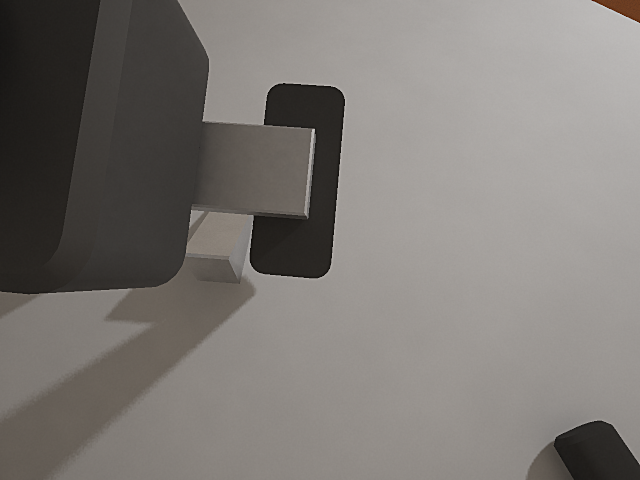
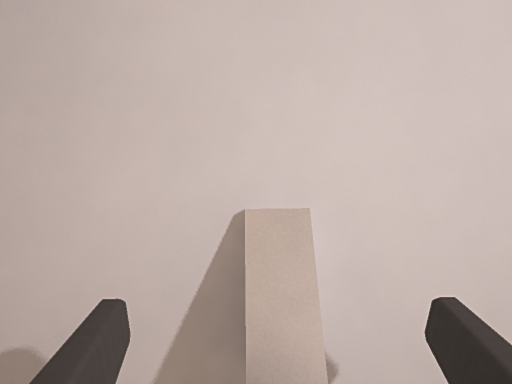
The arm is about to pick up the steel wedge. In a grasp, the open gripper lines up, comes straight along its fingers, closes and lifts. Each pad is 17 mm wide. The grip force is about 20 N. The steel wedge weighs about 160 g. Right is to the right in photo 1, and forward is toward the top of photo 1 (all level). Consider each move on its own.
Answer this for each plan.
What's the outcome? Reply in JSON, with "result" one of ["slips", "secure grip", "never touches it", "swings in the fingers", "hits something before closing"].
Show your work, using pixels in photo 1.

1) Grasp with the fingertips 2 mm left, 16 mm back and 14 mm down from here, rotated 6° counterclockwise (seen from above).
Open fingertips: (126, 264) and (296, 263)
Their height above the table: 10 mm
Way in: clear.
The fingers overlap it by 19 mm from their tips.
Width at the pads: 24 mm
Once gripped, the pads press on it head-on.
Weight: about 160 g
Center of mass: (222, 241)
The pads can hold that.
Answer: {"result": "secure grip"}

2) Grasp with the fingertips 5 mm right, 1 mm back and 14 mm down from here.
Open fingertips: (151, 234) and (310, 247)
Their height above the table: 9 mm
Way in: clear.
The fingers overlap it by 24 mm from their tips.
Width at the pads: 23 mm
Once gripped, the pads press on it head-on.
Weight: about 160 g
Center of mass: (222, 241)
The pads can hold that.
Answer: {"result": "secure grip"}

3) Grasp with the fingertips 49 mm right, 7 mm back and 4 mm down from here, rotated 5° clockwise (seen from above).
Open fingertips: (224, 226) and (393, 252)
Their height above the table: 20 mm
Way in: a finger hits the steel wedge at (215, 240).
Answer: {"result": "hits something before closing"}

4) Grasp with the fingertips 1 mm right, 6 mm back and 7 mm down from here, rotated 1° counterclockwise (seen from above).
Open fingertips: (134, 235) and (301, 247)
Their height above the table: 17 mm
Way in: clear.
The fingers overlap it by 17 mm from their tips.
Width at the pads: 23 mm
Once gripped, the pads press on it head-on.
Weight: about 160 g
Center of mass: (222, 241)
The pads can hold that.
Answer: {"result": "secure grip"}

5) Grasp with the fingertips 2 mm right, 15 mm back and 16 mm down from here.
Open fingertips: (139, 257) and (303, 271)
Their height above the table: 8 mm
Way in: clear.
The fingers overlap it by 21 mm from their tips.
Width at the pads: 23 mm
Once gripped, the pads press on it head-on.
Weight: about 160 g
Center of mass: (222, 241)
The pads can hold that.
Answer: {"result": "secure grip"}
